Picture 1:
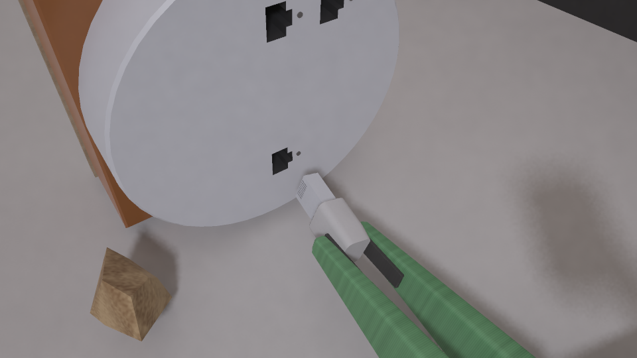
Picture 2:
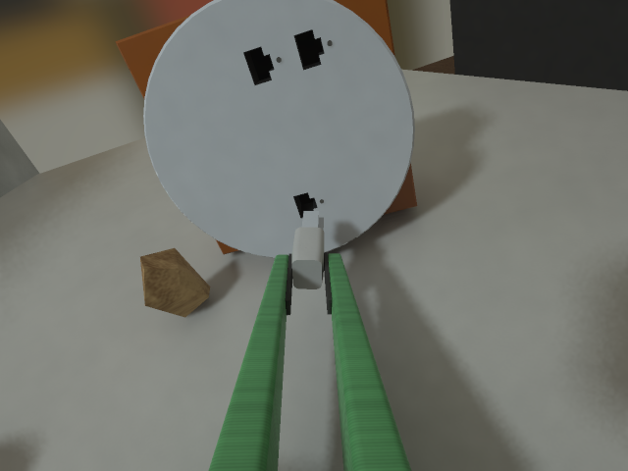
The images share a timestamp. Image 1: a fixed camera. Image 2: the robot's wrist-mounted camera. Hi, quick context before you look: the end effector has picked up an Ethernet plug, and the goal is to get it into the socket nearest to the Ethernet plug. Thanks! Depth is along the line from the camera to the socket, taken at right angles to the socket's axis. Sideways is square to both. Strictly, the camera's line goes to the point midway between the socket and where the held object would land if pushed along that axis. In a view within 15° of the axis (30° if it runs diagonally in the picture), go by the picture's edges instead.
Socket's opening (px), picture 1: (280, 161)
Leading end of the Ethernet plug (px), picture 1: (306, 183)
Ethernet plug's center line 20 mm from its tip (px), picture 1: (332, 222)
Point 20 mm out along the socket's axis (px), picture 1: (307, 193)
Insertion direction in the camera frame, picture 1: [-0.56, -0.63, 0.53]
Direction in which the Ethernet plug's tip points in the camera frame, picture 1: [-0.50, -0.71, 0.50]
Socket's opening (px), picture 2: (304, 205)
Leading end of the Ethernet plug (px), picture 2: (311, 221)
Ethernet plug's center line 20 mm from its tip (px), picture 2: (309, 249)
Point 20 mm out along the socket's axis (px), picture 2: (303, 226)
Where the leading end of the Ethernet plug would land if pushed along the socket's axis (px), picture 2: (311, 207)
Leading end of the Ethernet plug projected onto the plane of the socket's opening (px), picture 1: (286, 161)
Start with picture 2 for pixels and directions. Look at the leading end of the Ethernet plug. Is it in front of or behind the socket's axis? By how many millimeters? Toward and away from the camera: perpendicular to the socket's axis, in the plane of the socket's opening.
0.7 mm behind
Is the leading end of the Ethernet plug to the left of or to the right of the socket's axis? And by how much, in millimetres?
3.4 mm right
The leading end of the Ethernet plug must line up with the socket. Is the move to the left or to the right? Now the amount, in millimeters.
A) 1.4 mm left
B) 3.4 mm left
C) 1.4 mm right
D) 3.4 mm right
B
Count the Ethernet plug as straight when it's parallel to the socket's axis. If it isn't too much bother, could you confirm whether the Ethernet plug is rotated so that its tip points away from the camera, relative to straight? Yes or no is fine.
No
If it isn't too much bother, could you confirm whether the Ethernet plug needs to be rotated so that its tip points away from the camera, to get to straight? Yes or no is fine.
Yes
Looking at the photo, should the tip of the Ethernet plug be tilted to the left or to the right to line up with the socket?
To the left.
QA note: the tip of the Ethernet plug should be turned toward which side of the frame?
Left
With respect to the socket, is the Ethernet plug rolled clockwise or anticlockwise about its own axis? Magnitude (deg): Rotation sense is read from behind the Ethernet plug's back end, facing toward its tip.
15° clockwise
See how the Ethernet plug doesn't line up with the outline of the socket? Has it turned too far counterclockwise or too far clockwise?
clockwise
